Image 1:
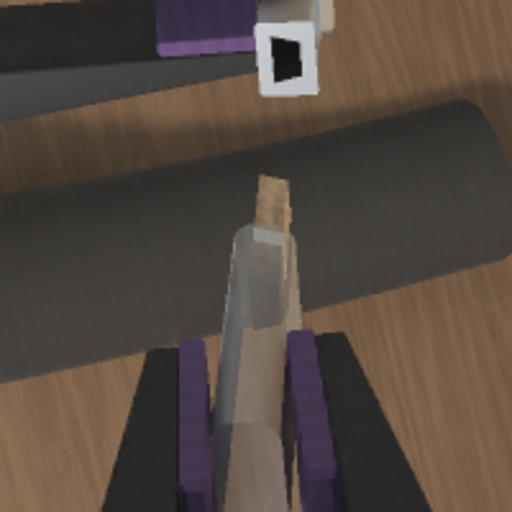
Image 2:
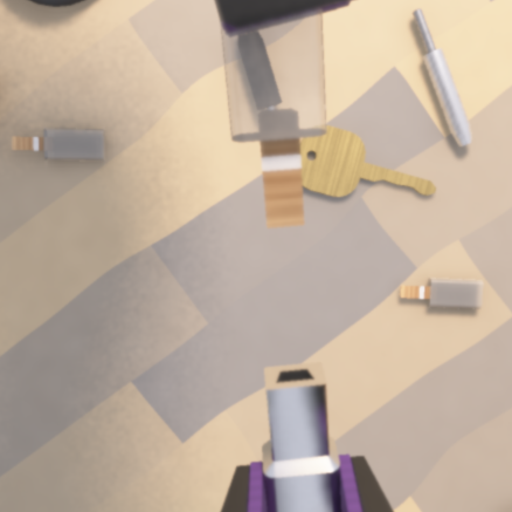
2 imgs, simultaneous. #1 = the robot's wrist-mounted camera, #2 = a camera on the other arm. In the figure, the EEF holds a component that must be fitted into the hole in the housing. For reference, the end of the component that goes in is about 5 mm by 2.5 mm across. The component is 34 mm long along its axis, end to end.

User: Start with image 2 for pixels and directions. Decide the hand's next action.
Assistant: It's lined up and straight, so guide it straight in.
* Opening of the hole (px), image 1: x=286, y=59
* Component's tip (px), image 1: x=275, y=196
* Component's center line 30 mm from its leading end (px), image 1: x=253, y=442
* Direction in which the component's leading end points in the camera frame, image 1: [0.08, -0.44, 0.89]
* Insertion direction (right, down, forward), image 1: [0.08, -0.44, 0.89]
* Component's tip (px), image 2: x=285, y=223
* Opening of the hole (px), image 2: x=294, y=375
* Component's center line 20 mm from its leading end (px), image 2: x=274, y=71
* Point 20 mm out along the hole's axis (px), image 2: x=286, y=252
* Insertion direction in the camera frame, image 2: [0.06, 0.91, 0.40]
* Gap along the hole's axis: 24 mm
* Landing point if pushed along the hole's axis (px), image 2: x=295, y=375
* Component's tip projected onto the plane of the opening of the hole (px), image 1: x=286, y=60
